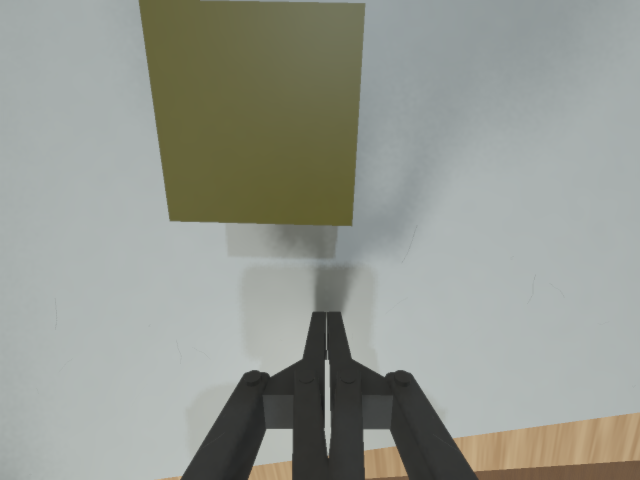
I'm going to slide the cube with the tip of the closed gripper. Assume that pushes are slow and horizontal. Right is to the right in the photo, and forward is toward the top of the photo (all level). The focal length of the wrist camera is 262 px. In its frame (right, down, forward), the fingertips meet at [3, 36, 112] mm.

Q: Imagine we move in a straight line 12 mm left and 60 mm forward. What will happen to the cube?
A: It slides along with almost no turn.

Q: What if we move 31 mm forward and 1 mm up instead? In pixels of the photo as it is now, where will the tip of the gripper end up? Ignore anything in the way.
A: [327, 257]

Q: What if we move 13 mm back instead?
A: [326, 348]

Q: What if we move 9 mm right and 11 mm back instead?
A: [347, 346]

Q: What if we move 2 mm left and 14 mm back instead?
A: [321, 351]

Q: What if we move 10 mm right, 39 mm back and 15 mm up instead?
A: [349, 426]

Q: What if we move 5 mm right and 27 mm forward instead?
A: [339, 266]
